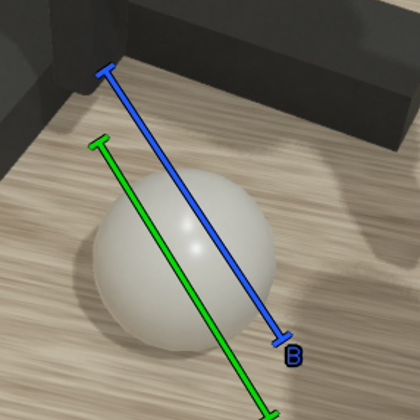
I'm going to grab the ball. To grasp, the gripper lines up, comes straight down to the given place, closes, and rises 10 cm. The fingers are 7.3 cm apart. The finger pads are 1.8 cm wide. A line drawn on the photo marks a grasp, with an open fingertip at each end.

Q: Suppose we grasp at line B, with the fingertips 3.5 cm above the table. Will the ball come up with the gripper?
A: No
